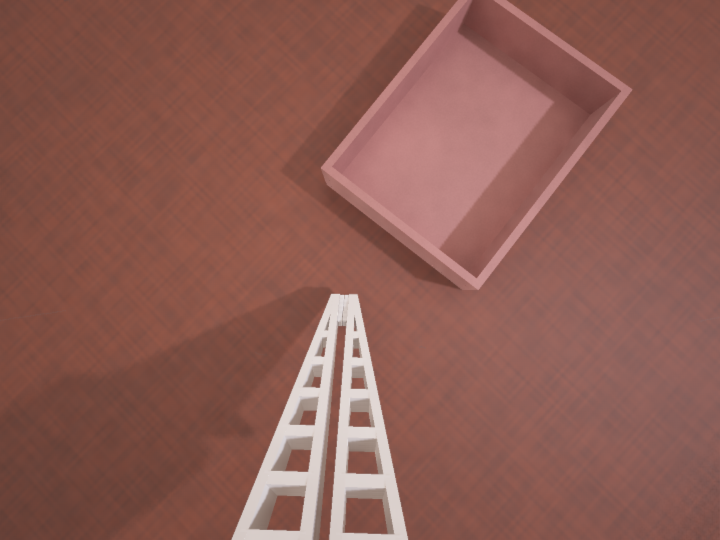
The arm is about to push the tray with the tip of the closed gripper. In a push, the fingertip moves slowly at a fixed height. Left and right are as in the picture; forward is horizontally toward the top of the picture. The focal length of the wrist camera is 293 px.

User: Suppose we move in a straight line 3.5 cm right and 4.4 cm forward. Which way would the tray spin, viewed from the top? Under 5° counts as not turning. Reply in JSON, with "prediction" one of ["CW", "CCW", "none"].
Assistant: {"prediction": "none"}

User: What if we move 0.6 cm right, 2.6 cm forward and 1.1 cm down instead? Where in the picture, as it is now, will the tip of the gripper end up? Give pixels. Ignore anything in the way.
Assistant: [357, 249]

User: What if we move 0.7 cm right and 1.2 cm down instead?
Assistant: [358, 296]
